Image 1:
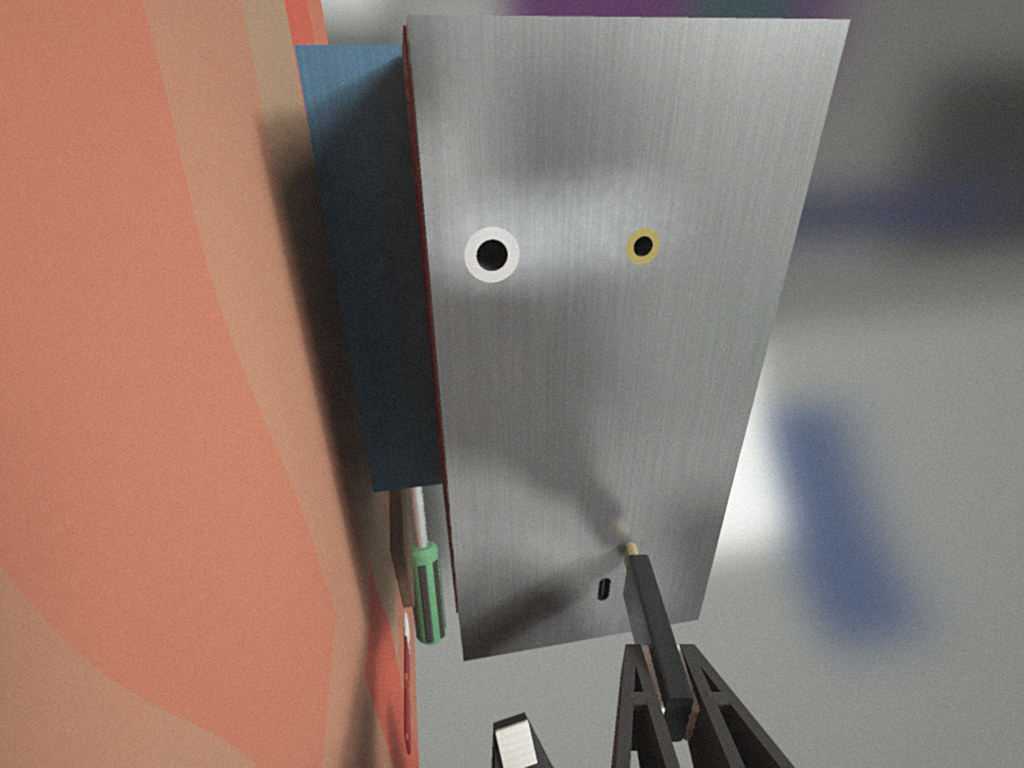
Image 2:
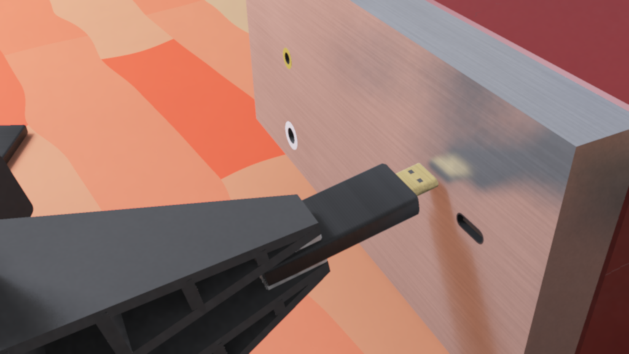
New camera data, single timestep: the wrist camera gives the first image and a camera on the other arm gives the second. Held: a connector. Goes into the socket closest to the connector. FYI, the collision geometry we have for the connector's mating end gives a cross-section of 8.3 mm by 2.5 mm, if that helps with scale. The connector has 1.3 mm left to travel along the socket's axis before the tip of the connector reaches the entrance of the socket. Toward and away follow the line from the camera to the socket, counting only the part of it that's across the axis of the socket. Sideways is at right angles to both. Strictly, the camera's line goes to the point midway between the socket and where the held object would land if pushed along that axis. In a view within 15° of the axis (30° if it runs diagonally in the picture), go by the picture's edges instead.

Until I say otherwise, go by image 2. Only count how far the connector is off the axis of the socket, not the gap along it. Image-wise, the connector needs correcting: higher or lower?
Lower
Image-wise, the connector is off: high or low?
High
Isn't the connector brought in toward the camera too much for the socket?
No
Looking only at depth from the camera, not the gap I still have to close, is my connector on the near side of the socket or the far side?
It's on the far side.
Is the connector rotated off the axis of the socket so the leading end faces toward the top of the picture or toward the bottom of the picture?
Up
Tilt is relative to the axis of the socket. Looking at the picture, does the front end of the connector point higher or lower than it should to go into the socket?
higher
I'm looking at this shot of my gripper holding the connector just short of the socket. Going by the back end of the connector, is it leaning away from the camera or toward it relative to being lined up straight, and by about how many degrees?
Away from the camera, 8°
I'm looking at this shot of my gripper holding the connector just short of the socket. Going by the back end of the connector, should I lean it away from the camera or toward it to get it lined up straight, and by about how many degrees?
Toward the camera, 8°
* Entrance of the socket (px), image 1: (604, 589)
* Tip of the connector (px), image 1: (629, 553)
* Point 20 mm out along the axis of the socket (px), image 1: (631, 654)
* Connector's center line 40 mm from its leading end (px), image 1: (670, 704)
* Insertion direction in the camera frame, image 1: [-0.18, -0.47, 0.86]
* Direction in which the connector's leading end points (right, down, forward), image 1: [0.00, -0.47, 0.88]
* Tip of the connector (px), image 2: (428, 174)
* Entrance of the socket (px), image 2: (469, 228)
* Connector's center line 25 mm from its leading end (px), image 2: (329, 221)
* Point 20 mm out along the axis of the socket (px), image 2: (388, 257)
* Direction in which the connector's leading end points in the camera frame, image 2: [0.89, -0.40, 0.22]
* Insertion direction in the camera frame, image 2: [0.90, -0.27, 0.34]
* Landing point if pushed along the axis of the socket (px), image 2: (433, 172)
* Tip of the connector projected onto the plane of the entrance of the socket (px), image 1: (627, 550)
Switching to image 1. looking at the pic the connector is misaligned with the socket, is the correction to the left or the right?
to the left
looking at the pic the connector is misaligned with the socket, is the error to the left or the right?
to the right
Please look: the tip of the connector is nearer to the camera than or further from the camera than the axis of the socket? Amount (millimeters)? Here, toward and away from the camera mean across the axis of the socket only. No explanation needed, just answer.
Nearer, 11.2 mm
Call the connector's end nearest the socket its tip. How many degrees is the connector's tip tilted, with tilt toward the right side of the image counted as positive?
9°
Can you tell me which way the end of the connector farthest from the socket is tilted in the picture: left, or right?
Left
